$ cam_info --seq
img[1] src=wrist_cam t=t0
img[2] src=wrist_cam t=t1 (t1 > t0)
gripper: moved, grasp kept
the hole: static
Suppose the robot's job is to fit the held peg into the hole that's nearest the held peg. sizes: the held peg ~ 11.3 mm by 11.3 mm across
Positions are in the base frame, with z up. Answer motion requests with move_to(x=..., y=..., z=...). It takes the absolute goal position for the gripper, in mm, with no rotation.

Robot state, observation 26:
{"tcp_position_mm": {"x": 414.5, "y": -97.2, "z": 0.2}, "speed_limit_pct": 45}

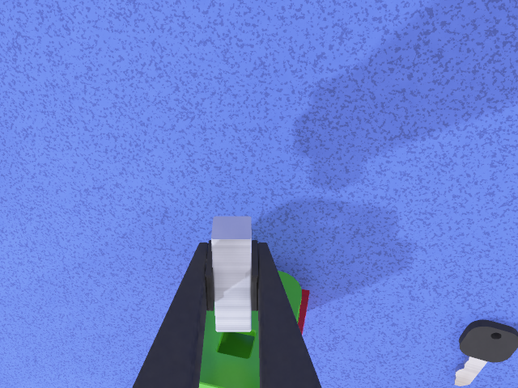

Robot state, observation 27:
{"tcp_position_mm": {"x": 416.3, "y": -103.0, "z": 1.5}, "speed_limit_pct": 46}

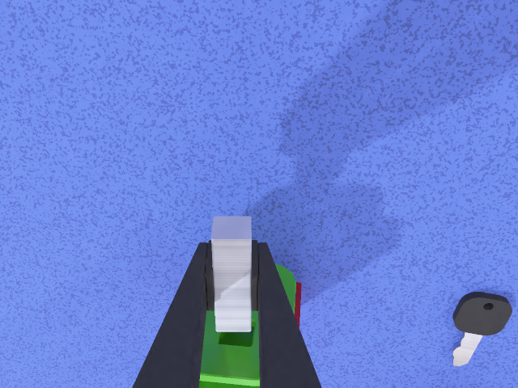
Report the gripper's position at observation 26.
{"x": 414.5, "y": -97.2, "z": 0.2}
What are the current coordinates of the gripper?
{"x": 416.3, "y": -103.0, "z": 1.5}
